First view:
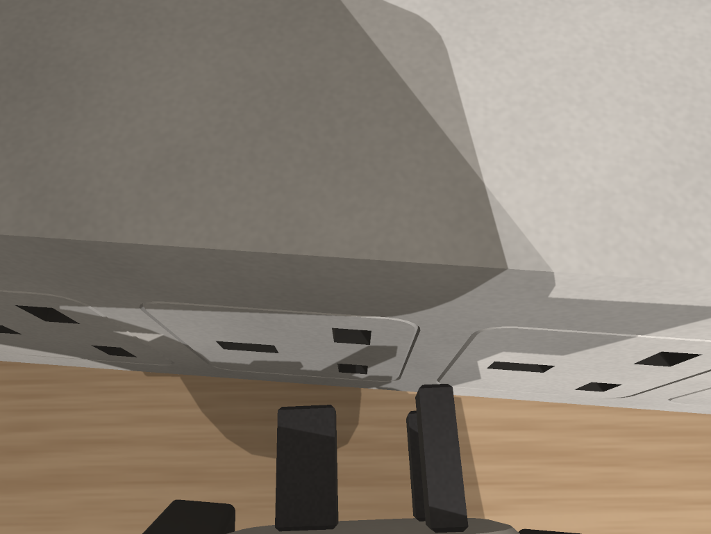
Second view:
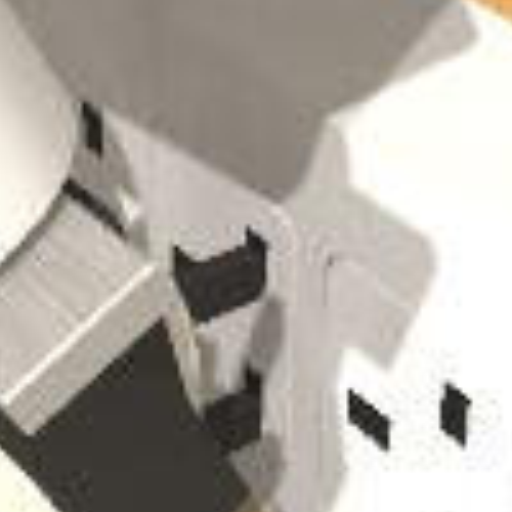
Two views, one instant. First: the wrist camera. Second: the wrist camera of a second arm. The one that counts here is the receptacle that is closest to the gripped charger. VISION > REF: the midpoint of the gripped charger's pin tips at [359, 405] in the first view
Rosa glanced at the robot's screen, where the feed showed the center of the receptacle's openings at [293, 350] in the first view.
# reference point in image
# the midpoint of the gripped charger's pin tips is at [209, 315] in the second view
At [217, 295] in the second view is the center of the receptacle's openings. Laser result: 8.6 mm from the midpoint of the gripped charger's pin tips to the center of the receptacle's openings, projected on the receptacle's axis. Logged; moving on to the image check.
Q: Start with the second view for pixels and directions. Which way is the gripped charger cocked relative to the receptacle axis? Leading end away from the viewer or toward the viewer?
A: Away
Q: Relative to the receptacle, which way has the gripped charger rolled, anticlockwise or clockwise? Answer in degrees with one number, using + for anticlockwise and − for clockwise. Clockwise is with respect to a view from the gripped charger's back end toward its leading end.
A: 2.0
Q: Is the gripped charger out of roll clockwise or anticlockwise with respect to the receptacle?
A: Anticlockwise
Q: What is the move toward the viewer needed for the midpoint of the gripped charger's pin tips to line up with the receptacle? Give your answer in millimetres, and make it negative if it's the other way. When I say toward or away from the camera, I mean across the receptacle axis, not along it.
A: -12.3
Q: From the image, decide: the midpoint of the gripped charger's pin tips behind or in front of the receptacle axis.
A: In front
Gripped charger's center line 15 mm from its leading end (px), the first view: [363, 520]
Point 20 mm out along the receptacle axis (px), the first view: [277, 484]
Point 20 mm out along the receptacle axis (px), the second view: [95, 336]
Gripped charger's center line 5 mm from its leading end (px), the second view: [180, 327]
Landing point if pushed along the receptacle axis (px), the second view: [262, 297]
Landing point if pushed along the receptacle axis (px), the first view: [363, 347]
